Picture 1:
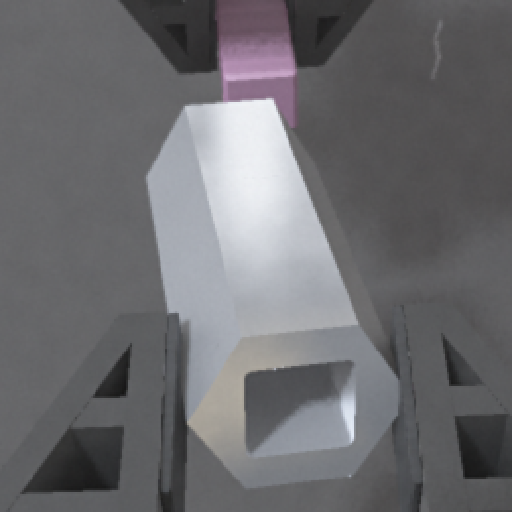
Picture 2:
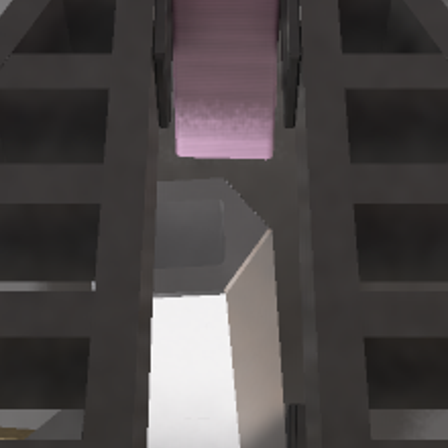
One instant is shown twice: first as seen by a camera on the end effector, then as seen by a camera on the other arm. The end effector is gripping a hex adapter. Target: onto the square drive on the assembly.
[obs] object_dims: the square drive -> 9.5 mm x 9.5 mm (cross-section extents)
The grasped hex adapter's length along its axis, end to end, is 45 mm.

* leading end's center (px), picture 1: (230, 168)
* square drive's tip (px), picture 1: (261, 104)
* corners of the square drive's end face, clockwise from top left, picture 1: (227, 80), (293, 75), (294, 127), (231, 132)
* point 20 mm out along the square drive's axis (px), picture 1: (276, 209)
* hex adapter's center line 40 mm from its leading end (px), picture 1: (290, 376)
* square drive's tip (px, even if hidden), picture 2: (225, 123)
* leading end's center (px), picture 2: (178, 233)
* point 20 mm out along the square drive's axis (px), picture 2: (225, 240)
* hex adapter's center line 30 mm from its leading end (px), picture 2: (199, 424)
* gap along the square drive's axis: 15 mm
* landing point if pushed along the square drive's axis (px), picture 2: (175, 143)
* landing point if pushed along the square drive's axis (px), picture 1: (222, 91)

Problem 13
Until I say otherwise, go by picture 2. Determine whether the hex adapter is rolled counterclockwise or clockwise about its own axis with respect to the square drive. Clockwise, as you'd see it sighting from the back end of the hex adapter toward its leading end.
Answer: clockwise

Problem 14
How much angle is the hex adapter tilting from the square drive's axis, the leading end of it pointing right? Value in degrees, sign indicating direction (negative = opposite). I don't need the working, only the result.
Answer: -4

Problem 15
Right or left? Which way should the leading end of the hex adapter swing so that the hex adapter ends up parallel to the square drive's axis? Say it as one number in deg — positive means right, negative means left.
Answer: 4

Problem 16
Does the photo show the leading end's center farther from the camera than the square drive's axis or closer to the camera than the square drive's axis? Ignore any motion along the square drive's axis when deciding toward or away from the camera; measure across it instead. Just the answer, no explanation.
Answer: closer

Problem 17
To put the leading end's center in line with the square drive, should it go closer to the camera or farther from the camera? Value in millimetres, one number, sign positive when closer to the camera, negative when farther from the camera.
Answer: -2

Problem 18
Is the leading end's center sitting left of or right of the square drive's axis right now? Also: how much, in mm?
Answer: left, 5 mm

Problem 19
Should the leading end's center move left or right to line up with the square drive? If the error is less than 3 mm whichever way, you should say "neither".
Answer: right

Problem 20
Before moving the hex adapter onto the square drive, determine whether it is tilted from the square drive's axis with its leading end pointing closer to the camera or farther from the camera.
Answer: farther

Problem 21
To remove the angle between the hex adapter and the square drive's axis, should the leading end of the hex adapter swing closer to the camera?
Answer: yes

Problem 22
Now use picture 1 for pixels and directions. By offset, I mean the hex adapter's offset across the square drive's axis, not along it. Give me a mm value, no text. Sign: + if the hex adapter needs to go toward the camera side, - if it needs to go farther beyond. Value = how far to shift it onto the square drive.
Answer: -3
